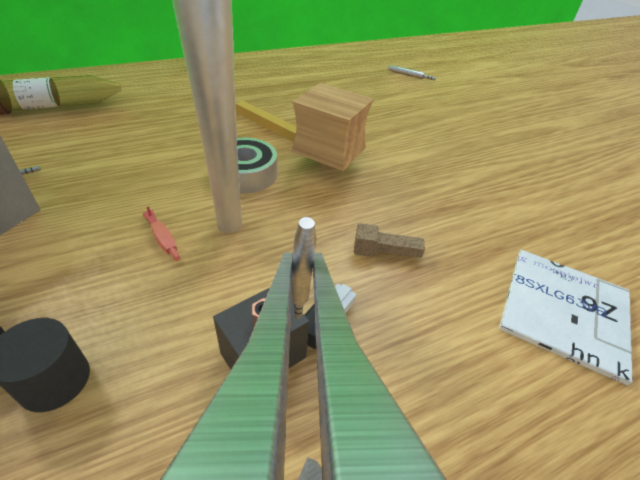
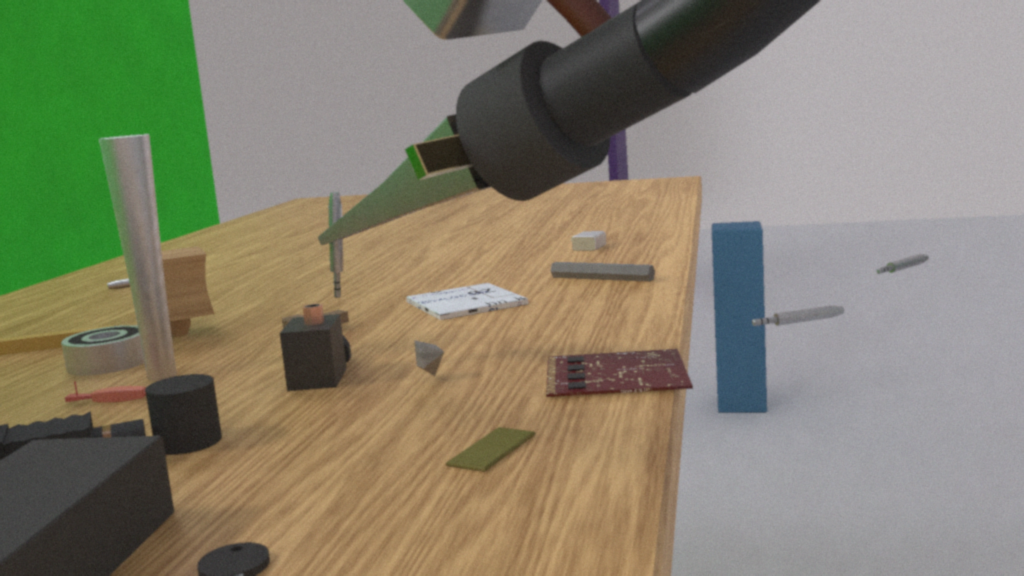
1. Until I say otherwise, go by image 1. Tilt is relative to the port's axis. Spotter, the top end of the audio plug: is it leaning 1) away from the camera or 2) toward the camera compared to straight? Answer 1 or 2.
2

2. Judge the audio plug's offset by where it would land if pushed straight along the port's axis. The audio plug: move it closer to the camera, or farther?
Farther

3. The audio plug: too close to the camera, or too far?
Too close

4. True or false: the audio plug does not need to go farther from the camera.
False

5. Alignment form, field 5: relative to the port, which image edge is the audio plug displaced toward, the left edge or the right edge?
Right edge

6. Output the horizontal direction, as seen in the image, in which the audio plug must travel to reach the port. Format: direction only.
left

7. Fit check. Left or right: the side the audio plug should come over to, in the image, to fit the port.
Left
